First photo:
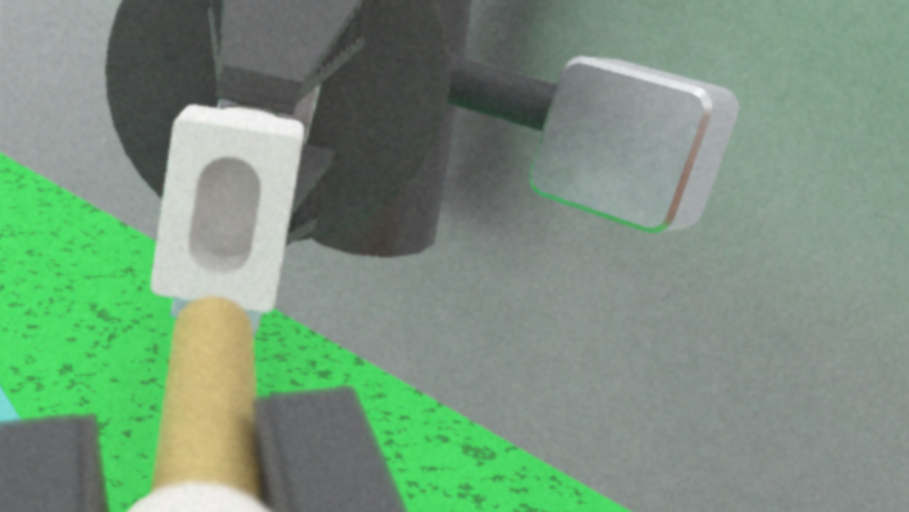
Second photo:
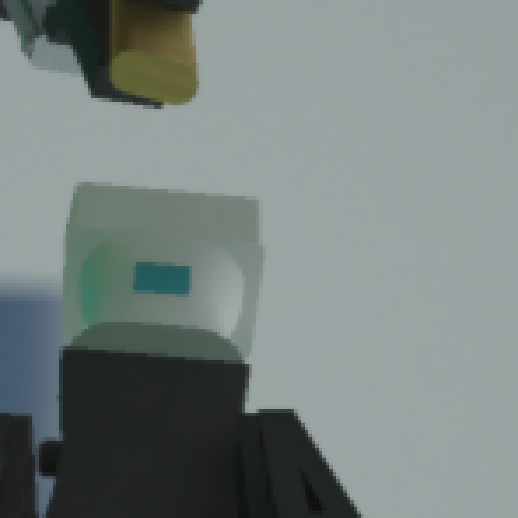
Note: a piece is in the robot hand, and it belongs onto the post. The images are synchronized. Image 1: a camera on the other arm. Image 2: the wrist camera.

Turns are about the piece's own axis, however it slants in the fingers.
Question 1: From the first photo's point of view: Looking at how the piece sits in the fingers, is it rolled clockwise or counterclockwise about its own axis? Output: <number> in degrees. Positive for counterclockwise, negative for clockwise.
+4.6
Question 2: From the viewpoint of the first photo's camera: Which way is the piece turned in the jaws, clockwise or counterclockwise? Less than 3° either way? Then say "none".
counterclockwise
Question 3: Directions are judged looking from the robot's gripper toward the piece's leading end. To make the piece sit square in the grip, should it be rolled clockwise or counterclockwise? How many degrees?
counterclockwise, 4.6°
